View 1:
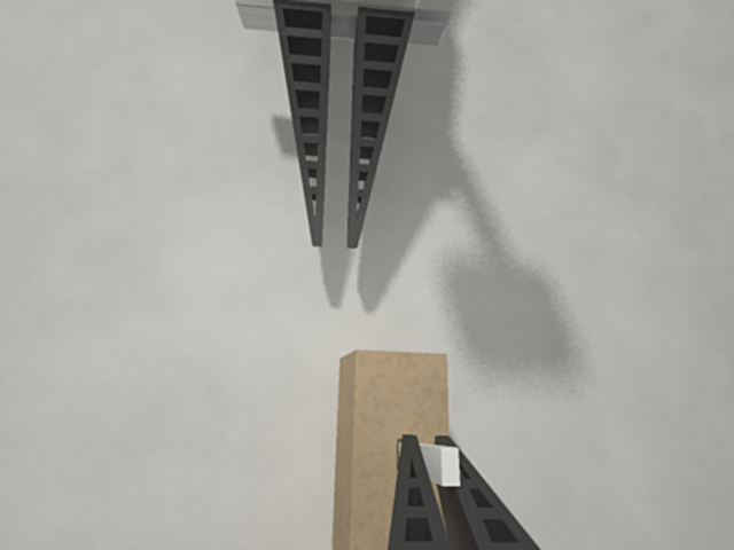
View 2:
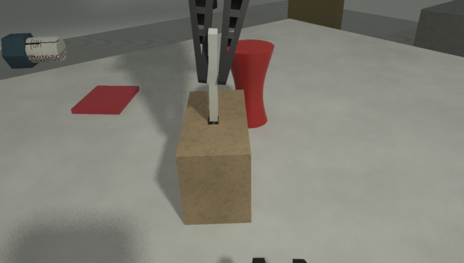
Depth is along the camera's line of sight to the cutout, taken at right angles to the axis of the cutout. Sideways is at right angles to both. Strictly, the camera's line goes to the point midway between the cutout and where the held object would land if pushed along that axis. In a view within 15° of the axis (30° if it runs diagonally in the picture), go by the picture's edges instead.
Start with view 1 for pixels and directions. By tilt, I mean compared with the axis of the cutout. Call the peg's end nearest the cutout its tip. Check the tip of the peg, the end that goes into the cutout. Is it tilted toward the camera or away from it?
Away from it

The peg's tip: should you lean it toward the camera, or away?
toward

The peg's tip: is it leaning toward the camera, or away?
away

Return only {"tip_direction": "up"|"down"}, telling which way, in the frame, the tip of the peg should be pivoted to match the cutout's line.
{"tip_direction": "up"}
